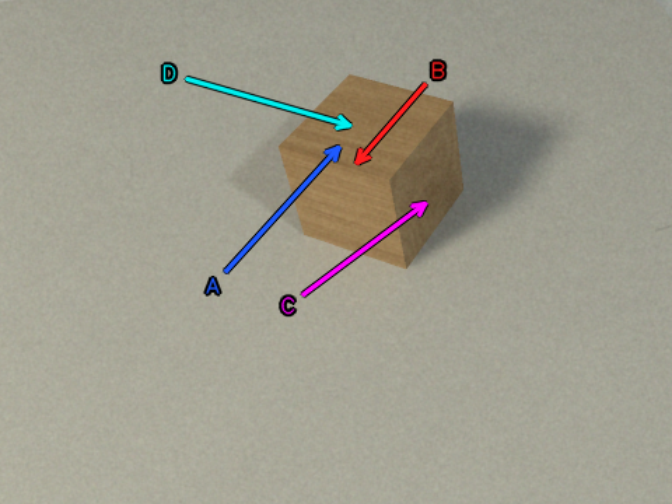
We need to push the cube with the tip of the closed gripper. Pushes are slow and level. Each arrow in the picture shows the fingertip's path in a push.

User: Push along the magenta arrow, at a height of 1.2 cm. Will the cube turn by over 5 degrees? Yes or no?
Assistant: Yes
